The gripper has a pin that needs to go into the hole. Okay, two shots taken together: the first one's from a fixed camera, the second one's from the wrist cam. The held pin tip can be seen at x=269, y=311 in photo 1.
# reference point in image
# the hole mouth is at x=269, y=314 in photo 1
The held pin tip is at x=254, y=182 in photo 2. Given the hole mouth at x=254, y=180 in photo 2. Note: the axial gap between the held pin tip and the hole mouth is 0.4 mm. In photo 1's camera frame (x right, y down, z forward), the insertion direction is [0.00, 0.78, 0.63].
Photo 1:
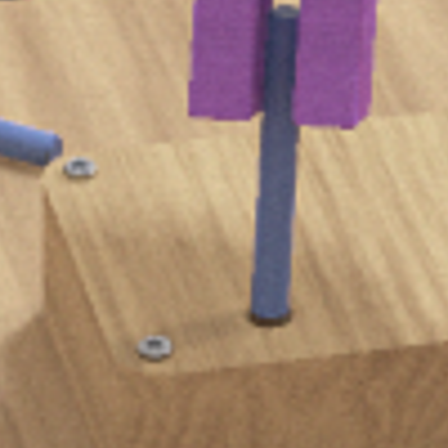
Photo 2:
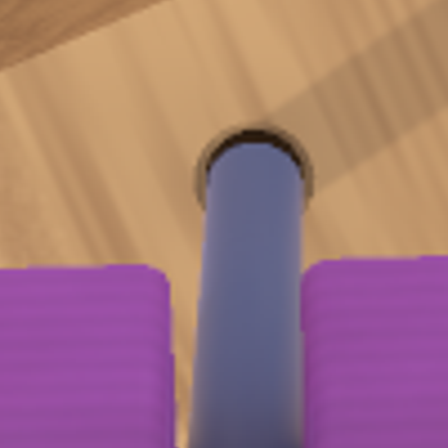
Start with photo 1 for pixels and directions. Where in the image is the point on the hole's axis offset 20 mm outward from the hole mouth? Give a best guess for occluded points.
x=272, y=186
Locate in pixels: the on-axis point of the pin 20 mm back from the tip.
x=277, y=174
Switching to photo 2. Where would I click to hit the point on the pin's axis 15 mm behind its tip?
x=250, y=311
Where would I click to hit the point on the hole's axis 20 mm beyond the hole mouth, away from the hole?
x=251, y=305
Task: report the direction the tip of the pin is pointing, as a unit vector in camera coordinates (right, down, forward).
[0.02, -0.28, 0.96]
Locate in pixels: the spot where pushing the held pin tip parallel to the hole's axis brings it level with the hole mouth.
x=254, y=180
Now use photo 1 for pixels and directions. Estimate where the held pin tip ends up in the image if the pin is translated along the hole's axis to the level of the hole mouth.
x=269, y=314
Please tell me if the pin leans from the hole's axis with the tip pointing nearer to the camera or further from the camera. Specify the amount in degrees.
nearer, 8°
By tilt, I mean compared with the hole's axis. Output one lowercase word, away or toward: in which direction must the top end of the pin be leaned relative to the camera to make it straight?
toward
